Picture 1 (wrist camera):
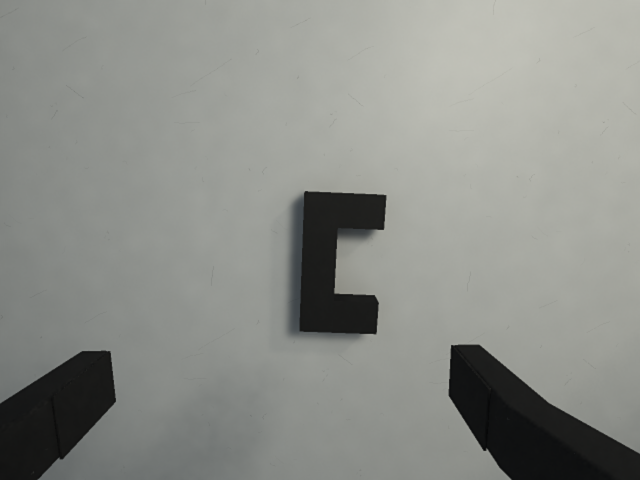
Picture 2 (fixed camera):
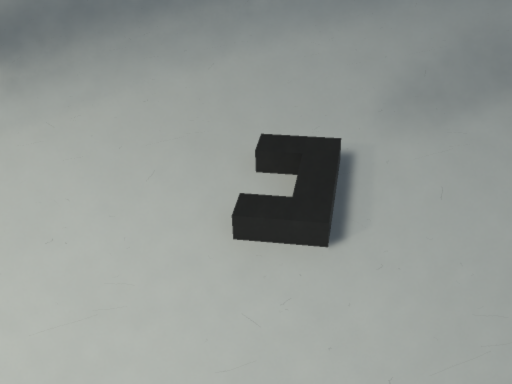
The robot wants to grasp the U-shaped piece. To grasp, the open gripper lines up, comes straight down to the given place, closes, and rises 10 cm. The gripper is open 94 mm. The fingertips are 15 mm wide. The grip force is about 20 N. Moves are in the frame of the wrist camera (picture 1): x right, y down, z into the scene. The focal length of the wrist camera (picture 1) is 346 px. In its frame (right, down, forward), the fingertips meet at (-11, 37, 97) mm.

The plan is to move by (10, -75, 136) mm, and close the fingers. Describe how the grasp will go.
A finger catches its edge, and pushes it aside.

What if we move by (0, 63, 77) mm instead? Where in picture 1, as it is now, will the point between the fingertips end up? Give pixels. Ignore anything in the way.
(299, 440)

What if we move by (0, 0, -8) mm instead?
(279, 385)
